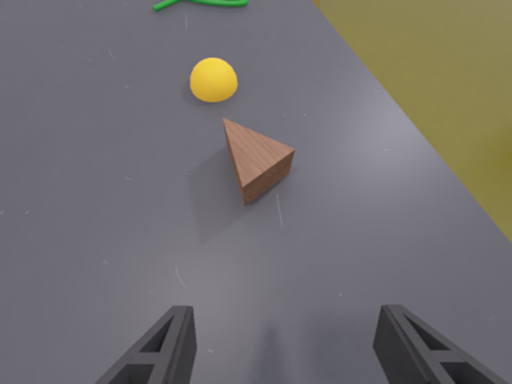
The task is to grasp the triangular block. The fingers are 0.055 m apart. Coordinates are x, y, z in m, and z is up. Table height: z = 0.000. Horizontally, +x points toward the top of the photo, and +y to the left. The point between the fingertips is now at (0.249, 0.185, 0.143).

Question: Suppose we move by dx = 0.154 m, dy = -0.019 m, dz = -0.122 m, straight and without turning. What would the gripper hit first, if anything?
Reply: The triangular block

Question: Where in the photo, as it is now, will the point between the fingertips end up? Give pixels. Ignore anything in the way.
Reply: (284, 139)

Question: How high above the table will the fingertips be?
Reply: 0.021 m
